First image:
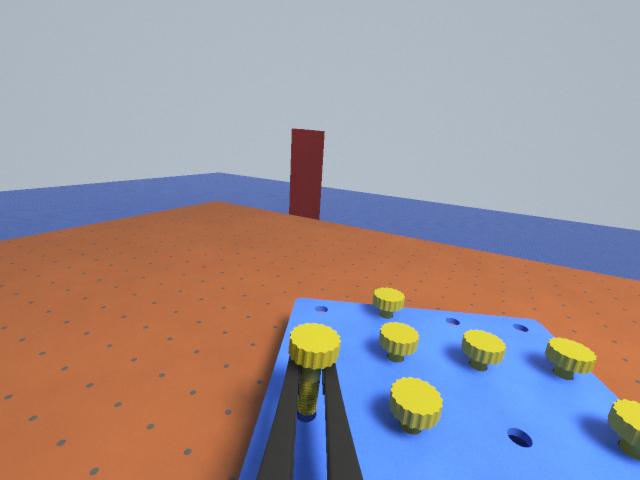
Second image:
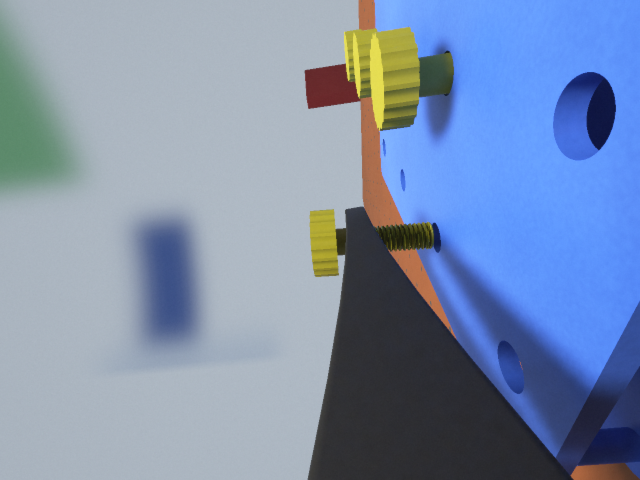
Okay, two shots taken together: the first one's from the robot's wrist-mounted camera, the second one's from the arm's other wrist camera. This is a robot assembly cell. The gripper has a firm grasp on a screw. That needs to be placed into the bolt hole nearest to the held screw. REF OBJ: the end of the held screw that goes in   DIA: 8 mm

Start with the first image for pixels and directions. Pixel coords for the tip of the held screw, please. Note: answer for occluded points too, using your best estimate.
(306, 408)

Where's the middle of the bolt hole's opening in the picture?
(305, 413)

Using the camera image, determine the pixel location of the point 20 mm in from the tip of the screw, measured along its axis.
(311, 366)

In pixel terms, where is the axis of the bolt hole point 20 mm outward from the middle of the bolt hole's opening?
(308, 371)

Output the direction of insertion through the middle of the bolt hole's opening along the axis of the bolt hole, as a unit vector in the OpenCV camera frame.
[-0.06, 0.95, 0.30]

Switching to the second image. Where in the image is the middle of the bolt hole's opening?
(435, 237)

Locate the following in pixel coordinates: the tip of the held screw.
(430, 235)

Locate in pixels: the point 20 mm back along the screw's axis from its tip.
(359, 240)

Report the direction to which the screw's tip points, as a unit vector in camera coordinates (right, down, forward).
[1.00, -0.07, -0.05]

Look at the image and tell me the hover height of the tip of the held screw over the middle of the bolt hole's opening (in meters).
0.001

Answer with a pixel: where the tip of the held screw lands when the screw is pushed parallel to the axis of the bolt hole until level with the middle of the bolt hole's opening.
(434, 234)

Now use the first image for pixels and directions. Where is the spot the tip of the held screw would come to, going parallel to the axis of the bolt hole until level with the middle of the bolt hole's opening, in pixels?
(306, 410)

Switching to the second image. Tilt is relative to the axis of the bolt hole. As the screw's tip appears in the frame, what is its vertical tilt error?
Tip tilted down

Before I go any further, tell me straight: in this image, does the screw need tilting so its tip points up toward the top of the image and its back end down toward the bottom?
Yes

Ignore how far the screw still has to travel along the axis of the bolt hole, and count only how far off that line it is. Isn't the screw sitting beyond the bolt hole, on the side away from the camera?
Yes

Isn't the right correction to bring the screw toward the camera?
Yes

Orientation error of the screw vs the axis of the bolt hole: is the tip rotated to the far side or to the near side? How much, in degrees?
1° to the far side
